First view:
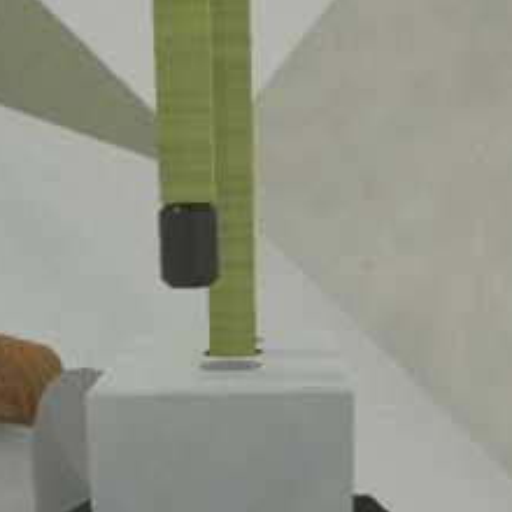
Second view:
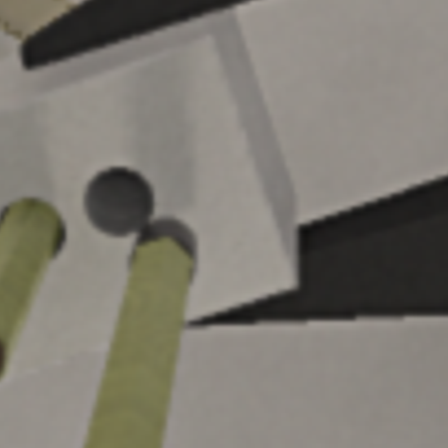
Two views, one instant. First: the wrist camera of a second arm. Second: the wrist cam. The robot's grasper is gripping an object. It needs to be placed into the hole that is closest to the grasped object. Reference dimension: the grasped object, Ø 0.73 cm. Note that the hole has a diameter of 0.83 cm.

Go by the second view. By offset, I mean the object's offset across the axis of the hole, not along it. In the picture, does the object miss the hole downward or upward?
It misses downward in the picture.

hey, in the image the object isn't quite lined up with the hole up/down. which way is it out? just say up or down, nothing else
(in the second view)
down

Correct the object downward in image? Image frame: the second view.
No

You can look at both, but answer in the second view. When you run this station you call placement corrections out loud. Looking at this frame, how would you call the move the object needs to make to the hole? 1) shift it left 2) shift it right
1
